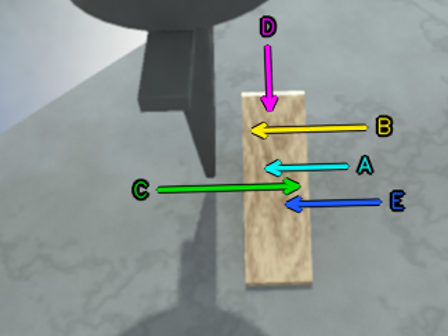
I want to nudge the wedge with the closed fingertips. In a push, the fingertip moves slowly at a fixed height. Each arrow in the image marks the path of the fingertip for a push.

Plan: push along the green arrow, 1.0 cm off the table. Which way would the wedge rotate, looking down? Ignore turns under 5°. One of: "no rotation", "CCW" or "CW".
CCW
